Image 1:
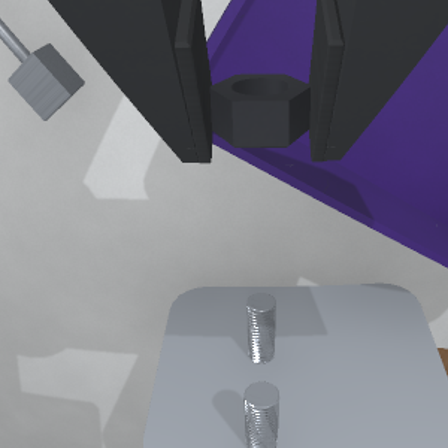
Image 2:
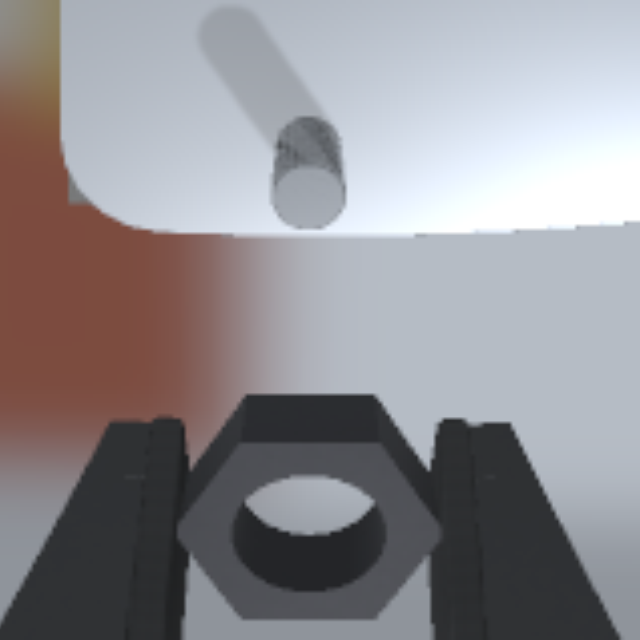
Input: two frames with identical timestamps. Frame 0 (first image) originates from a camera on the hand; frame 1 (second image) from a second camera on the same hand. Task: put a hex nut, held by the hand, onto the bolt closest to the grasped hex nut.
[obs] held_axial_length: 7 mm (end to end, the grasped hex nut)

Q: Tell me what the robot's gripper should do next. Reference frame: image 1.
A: It's lined up and straight, so guide it straight on.
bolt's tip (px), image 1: [261, 394]
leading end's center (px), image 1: [260, 130]
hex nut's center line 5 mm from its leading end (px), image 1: [260, 98]
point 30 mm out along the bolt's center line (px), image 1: [261, 296]
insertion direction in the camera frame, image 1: [0.01, 0.92, 0.39]
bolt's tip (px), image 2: [308, 197]
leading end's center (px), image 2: [309, 480]
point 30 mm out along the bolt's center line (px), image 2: [309, 299]
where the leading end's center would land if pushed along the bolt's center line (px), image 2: [308, 197]
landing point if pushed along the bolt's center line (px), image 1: [261, 394]
